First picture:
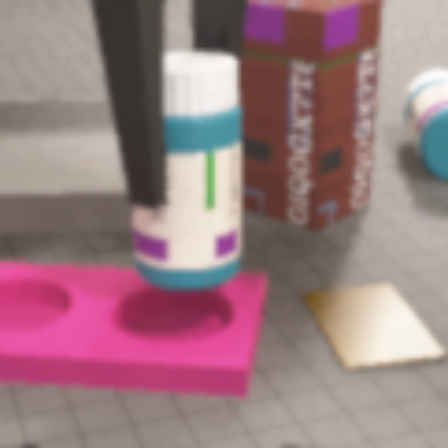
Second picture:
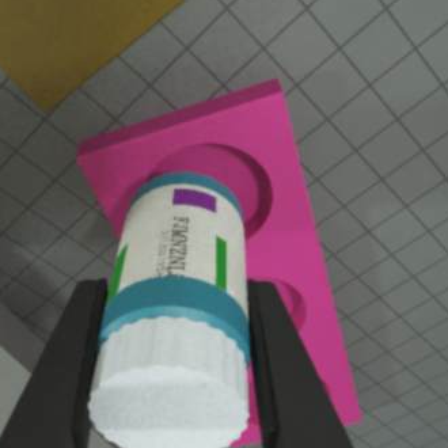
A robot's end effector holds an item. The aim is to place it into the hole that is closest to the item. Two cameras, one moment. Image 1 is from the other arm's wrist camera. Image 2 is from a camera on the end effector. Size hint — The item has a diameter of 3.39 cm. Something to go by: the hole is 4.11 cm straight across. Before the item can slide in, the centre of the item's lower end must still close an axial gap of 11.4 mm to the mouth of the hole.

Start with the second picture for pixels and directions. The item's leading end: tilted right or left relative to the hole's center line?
right

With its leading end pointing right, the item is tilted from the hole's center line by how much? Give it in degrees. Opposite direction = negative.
3

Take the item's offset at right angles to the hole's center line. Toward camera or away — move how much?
2 mm away from the camera.

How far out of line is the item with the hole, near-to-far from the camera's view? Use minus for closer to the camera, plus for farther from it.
-2 mm

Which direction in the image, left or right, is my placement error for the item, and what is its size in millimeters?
Left, 7 mm

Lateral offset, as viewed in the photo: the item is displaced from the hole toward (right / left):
Left

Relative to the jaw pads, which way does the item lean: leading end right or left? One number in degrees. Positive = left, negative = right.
-3
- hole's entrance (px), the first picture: (172,312)
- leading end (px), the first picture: (187,273)
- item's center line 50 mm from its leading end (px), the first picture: (184,118)
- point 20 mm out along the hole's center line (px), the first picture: (170,256)
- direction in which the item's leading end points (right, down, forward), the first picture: [0.02, 0.89, 0.45]
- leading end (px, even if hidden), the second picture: (185,217)
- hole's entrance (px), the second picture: (207,201)
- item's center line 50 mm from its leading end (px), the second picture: (173,350)
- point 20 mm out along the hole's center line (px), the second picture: (210,240)
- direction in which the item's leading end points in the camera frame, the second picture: [0.05, -0.62, 0.78]
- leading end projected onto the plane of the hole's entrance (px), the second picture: (185,196)
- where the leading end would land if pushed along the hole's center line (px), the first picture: (188,304)
